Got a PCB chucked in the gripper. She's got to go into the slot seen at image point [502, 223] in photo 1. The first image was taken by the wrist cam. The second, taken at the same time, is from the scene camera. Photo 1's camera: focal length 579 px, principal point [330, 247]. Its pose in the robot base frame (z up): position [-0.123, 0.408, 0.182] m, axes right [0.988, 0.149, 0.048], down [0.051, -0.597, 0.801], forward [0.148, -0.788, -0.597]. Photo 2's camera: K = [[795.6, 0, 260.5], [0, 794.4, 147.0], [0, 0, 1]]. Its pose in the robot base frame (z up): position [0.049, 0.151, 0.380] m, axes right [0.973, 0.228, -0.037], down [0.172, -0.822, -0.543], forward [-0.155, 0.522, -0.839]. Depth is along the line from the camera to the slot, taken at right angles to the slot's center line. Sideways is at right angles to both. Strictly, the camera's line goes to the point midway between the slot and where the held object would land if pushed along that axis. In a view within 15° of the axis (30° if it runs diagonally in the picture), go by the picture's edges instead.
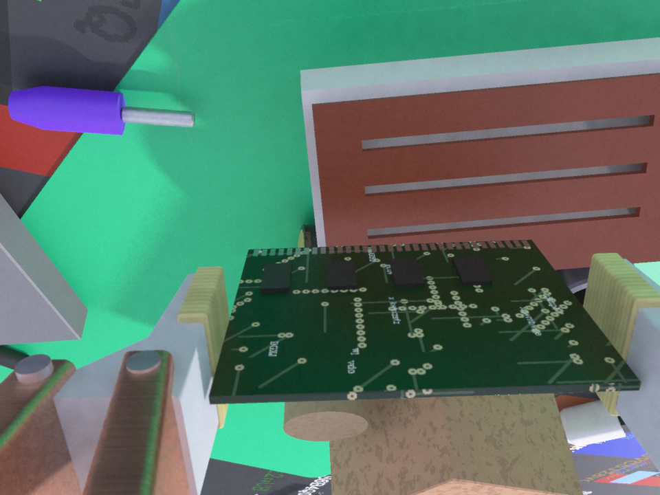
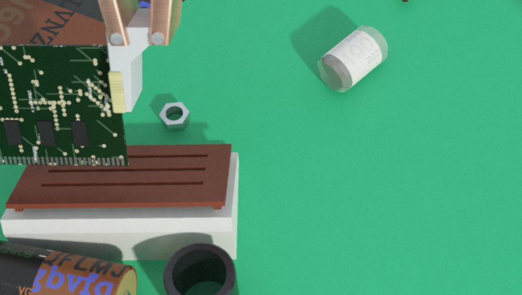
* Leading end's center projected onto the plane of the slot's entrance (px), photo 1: [385, 230]
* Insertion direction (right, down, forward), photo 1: [-0.01, -0.43, 0.90]
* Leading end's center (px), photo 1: [389, 247]
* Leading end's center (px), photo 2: [49, 164]
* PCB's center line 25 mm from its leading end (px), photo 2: [39, 111]
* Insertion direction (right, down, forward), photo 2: [0.03, 0.87, 0.49]
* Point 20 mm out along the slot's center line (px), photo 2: [116, 142]
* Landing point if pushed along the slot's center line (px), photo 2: [52, 184]
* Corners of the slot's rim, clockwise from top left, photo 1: [368, 229], [639, 206], [638, 216], [369, 239]

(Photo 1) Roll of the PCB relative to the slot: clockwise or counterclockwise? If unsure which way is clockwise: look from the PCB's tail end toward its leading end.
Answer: Clockwise

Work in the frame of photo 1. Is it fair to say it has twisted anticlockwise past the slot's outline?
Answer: No
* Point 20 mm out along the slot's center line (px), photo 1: [527, 258]
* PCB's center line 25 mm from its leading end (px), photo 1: [402, 300]
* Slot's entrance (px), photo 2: [121, 183]
